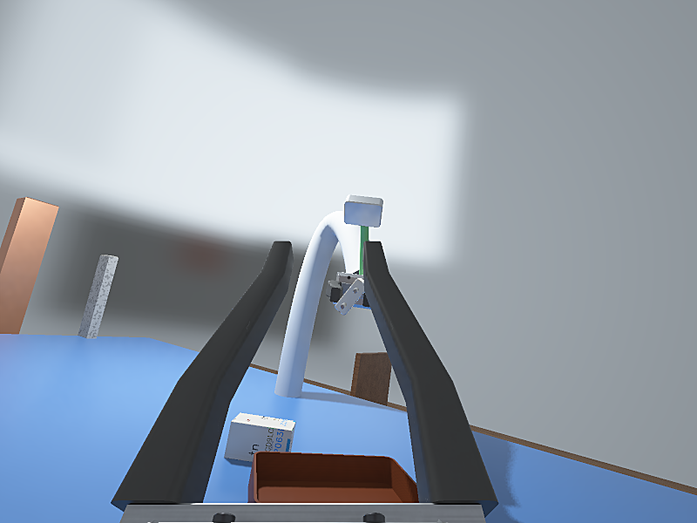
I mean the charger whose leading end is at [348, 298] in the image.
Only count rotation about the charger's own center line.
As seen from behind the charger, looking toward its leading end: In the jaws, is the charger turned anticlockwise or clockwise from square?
anticlockwise

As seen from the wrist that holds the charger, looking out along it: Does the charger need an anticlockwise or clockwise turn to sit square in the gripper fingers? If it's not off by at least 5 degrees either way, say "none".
clockwise
